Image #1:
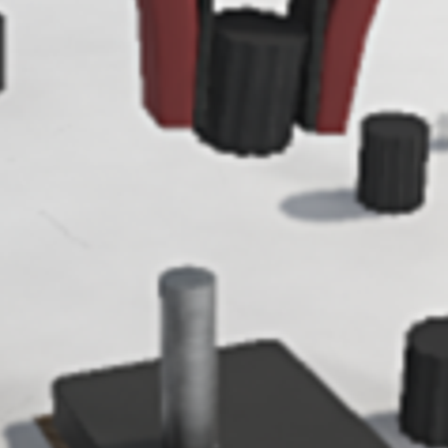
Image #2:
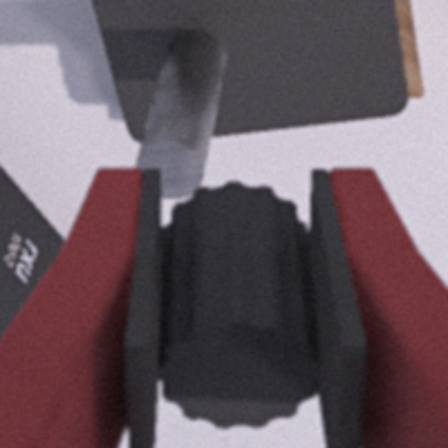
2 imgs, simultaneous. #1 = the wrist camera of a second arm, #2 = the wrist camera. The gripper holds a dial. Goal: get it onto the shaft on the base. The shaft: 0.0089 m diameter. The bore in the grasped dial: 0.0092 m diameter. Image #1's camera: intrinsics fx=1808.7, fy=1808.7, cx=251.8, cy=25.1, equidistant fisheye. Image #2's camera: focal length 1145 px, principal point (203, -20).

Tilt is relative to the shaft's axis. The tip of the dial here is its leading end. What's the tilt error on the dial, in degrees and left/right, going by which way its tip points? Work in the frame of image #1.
7° left
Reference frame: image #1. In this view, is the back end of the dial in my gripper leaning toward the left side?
No
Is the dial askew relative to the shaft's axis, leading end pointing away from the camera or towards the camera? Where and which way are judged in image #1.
Away
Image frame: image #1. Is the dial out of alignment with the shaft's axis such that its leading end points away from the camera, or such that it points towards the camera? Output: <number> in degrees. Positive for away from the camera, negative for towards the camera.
6
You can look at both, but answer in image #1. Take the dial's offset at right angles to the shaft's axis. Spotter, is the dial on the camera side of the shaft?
No
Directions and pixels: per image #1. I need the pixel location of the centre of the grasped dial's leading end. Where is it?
(242, 136)
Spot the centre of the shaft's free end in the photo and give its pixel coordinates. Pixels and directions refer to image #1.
(187, 277)
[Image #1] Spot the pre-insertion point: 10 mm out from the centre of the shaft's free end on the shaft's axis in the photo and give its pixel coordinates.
(186, 217)
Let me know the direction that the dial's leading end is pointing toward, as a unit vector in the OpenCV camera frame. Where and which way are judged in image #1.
[-0.13, 0.92, 0.37]
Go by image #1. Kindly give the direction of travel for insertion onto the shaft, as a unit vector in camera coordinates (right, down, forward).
[0.00, 0.96, 0.28]
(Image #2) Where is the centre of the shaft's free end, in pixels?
(169, 170)
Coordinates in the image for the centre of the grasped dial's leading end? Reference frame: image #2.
(234, 234)
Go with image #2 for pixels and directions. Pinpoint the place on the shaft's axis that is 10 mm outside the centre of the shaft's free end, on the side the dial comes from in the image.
(158, 219)
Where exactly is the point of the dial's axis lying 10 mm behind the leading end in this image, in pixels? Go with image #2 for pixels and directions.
(237, 306)
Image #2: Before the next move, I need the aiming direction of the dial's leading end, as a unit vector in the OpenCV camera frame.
[0.00, -0.54, 0.84]
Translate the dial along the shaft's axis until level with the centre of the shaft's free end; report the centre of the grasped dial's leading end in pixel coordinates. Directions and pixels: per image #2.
(248, 131)
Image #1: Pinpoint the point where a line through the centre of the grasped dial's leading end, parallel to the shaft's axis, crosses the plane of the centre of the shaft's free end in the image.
(241, 256)
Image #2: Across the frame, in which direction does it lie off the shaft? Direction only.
right
